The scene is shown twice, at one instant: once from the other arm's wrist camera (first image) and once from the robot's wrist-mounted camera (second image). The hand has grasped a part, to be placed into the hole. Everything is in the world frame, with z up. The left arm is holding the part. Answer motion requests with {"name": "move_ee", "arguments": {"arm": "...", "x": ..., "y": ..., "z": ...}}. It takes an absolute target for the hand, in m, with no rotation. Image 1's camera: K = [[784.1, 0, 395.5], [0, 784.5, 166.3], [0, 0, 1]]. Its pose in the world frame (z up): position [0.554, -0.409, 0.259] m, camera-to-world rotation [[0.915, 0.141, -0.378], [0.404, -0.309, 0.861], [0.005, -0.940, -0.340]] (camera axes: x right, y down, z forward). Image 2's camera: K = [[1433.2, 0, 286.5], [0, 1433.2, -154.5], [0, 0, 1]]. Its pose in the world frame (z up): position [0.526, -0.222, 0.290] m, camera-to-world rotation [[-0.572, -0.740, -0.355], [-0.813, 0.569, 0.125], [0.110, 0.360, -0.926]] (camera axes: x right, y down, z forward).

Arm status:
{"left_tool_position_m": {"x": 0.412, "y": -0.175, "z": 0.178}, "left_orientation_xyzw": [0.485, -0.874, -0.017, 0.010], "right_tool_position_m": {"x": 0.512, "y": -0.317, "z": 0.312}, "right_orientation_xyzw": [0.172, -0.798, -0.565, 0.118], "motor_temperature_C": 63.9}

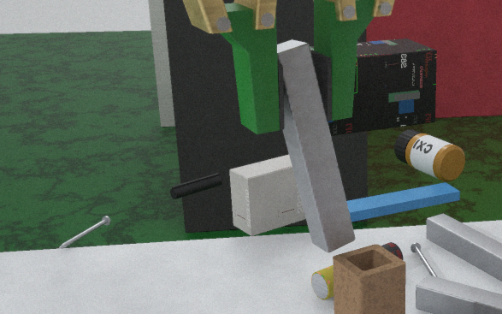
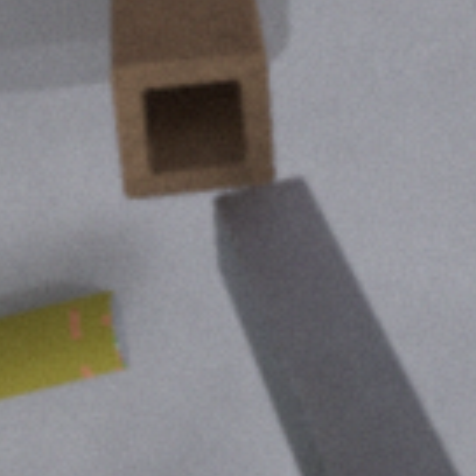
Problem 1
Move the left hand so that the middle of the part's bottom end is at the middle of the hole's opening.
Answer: {"name": "move_ee", "arguments": {"arm": "left", "x": 0.427, "y": -0.175, "z": 0.174}}
